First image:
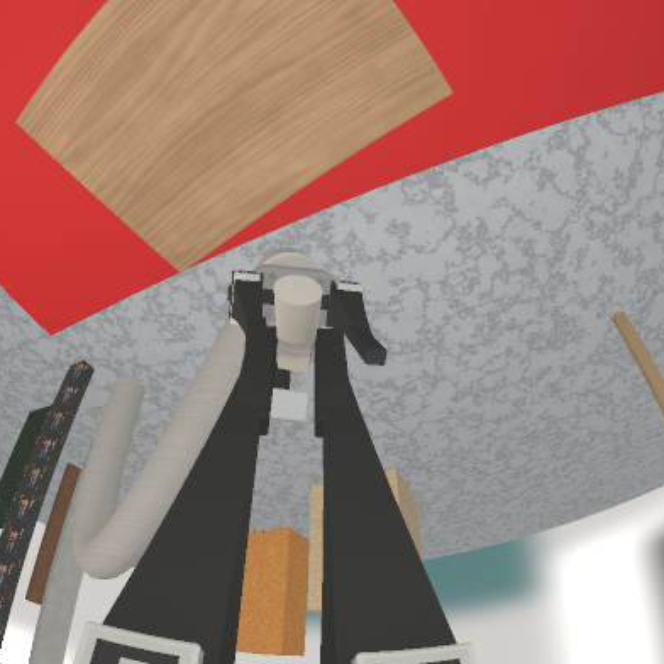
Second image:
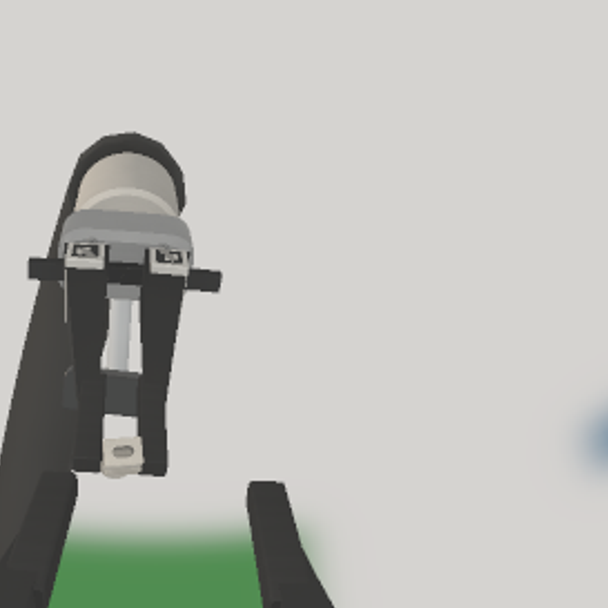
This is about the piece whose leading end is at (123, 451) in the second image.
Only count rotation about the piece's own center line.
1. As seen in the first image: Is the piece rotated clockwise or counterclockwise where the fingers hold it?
clockwise

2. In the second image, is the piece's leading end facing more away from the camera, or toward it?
toward
